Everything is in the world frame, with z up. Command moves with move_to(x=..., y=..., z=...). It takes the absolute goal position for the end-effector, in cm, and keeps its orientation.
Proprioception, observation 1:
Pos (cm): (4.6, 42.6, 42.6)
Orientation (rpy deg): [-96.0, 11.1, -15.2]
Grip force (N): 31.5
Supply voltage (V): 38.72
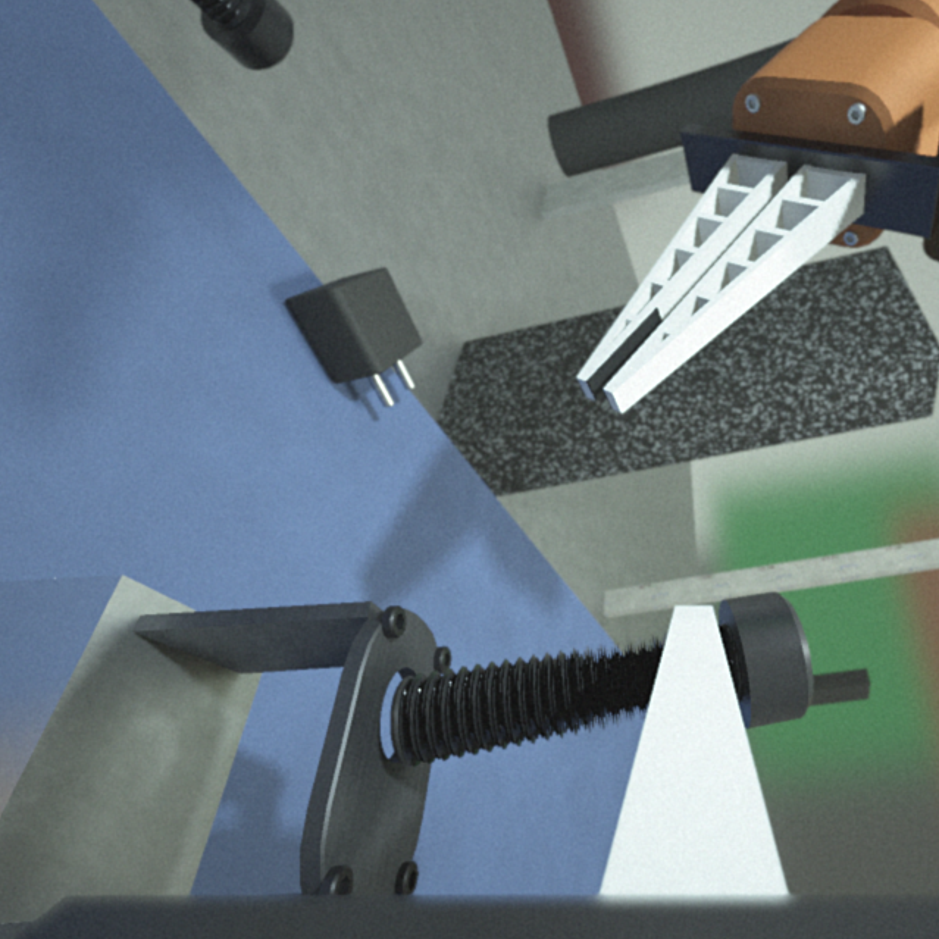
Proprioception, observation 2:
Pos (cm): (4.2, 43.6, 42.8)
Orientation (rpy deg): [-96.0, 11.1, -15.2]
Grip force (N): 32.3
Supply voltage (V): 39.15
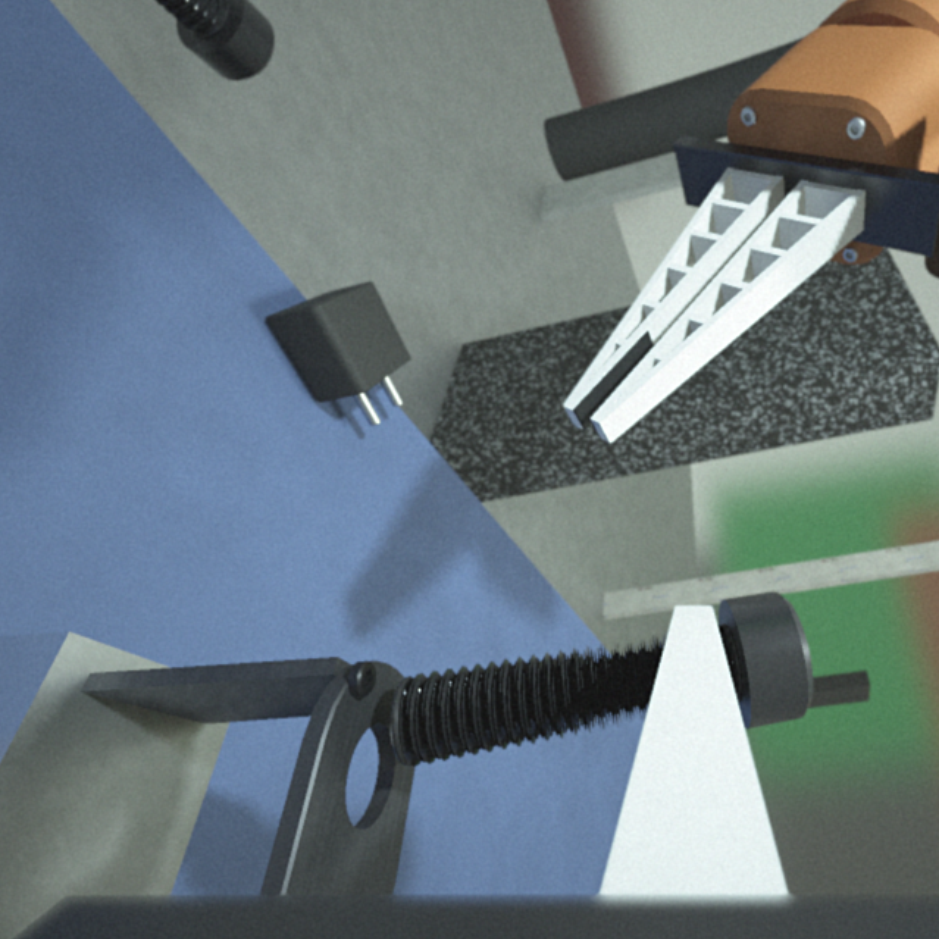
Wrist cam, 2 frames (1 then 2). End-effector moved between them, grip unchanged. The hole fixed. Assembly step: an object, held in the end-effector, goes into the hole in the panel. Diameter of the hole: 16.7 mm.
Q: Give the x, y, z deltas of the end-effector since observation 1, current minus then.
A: (-0.4, 1.0, 0.2)
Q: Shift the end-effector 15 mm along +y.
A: move_to(x=4.2, y=45.1, z=42.8)
